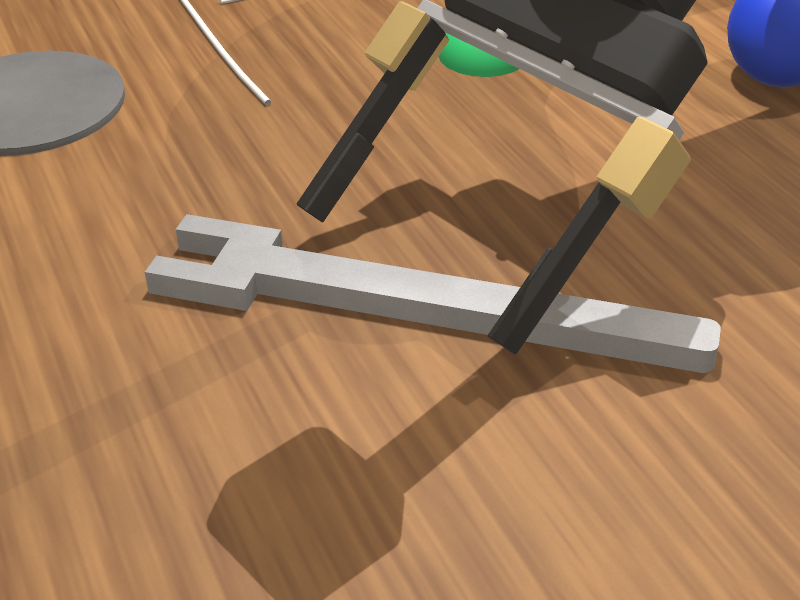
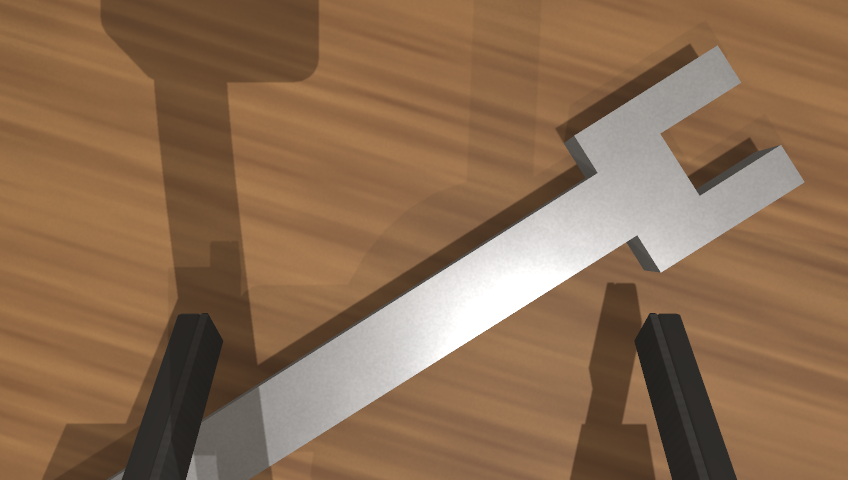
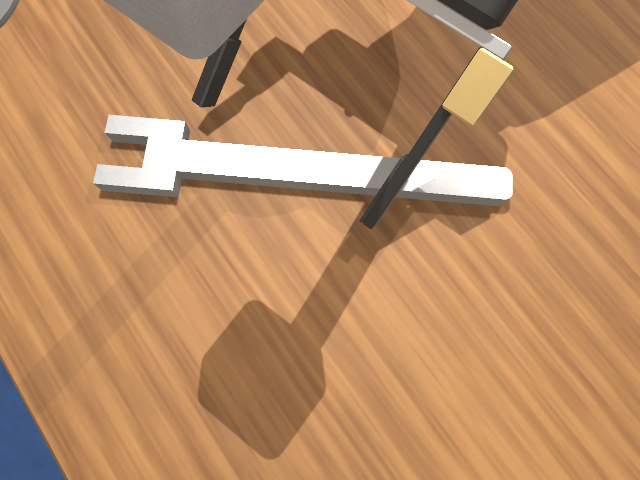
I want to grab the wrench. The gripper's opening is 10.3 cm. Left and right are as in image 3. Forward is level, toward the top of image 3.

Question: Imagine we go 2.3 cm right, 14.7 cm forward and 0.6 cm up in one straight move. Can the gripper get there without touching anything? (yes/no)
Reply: no
